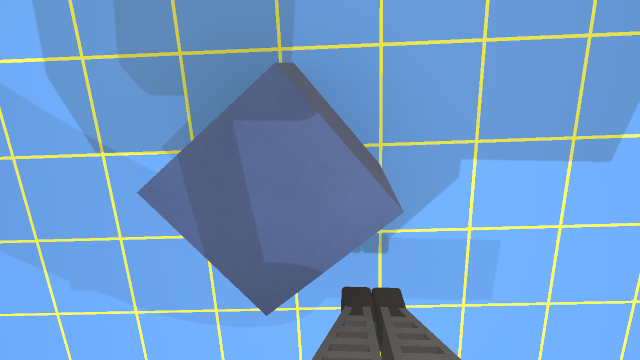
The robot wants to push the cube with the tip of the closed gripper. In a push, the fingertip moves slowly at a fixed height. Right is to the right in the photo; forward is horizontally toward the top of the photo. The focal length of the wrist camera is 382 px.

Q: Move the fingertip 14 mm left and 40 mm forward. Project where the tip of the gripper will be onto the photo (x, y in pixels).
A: [330, 193]

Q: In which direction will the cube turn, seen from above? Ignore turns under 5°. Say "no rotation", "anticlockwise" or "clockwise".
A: anticlockwise
